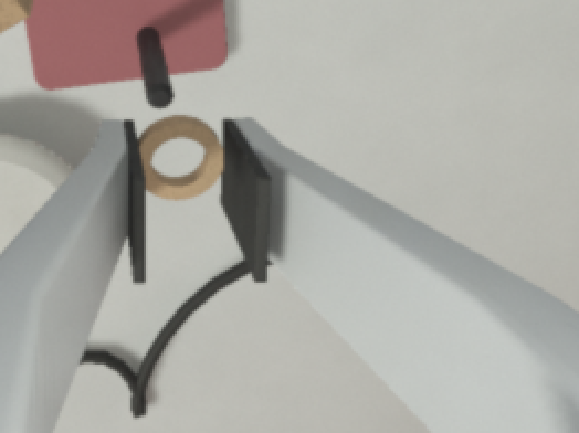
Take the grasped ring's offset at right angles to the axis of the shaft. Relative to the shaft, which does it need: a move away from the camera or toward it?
away

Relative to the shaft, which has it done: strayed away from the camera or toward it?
toward
